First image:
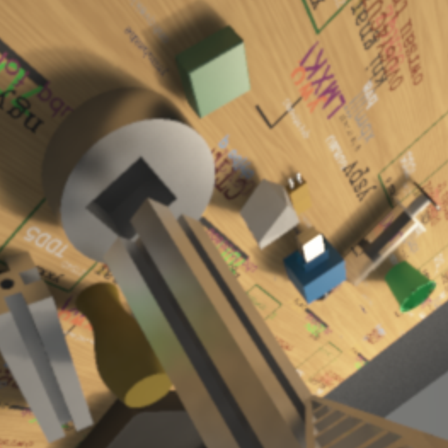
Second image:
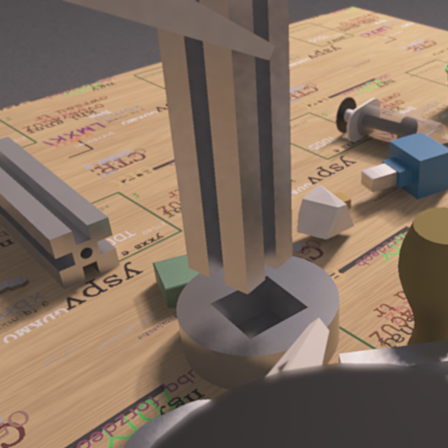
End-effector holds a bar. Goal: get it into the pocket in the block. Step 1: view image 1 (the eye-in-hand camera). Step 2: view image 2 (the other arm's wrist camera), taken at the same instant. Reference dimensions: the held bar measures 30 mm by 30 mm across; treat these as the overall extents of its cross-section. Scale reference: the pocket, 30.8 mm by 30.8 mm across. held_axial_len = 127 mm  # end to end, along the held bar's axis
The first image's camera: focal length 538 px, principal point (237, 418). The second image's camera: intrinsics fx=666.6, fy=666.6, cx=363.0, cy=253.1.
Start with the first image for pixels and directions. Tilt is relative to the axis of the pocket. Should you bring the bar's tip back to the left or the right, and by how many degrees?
The left, 2°
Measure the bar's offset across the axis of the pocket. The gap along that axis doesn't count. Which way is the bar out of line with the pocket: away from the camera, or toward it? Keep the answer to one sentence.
It is out of line toward the camera.
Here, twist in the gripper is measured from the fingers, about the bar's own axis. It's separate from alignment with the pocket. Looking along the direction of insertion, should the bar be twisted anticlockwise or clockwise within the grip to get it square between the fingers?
clockwise
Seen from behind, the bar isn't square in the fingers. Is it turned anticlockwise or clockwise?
anticlockwise
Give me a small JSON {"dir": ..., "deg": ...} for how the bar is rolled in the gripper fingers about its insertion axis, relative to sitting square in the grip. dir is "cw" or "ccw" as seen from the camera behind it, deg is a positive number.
{"dir": "ccw", "deg": 17}
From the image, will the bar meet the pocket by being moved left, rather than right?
No
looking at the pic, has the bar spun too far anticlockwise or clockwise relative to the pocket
anticlockwise
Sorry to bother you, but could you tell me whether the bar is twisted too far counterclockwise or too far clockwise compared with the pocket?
Counterclockwise
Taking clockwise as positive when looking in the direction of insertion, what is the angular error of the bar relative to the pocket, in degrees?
-17°
